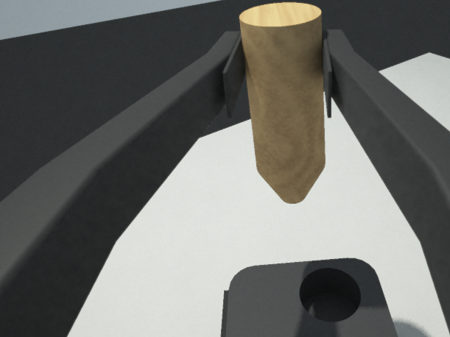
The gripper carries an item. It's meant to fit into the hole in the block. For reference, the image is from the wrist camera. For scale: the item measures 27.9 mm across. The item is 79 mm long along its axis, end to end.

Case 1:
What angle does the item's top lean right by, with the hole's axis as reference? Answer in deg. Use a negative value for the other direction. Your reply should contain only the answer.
-2
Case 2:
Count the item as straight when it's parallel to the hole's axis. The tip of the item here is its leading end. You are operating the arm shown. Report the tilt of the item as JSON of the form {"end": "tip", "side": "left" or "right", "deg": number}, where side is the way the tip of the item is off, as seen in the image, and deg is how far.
{"end": "tip", "side": "right", "deg": 2}
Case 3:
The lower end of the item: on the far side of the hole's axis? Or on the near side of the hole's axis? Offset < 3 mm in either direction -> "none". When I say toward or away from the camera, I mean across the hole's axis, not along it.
Far side
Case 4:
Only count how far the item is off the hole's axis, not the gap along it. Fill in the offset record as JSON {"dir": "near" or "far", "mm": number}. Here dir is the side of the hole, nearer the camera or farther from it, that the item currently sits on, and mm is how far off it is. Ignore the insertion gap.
{"dir": "far", "mm": 4}
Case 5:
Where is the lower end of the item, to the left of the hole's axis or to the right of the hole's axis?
Left
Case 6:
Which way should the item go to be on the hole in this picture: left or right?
right
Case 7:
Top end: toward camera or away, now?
toward
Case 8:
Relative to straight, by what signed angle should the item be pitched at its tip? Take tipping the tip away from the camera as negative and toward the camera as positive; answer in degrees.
+2°
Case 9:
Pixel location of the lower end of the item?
[293, 194]
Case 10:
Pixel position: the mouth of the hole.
[329, 293]
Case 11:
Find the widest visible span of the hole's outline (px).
62 px
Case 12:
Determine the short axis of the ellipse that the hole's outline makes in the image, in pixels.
53 px
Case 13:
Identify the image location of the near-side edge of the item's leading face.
[292, 203]
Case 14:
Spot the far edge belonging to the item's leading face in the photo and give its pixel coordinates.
[293, 186]
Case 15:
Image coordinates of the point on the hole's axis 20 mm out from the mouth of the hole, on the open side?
[330, 260]
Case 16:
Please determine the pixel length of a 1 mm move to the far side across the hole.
1.9
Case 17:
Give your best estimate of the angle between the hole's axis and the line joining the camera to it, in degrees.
39 degrees
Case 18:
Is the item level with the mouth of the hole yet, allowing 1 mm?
No
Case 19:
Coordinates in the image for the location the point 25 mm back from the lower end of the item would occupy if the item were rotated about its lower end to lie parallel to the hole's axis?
[291, 144]
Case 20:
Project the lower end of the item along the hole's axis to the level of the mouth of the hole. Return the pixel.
[295, 285]
